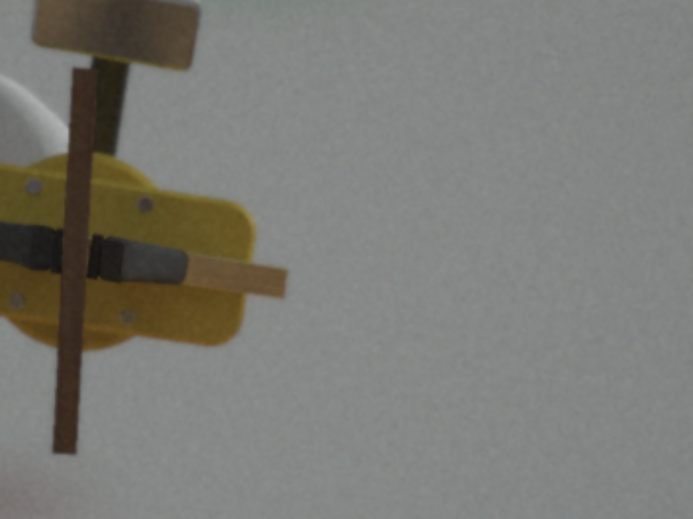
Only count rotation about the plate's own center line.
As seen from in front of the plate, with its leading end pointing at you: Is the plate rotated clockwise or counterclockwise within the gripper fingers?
counterclockwise
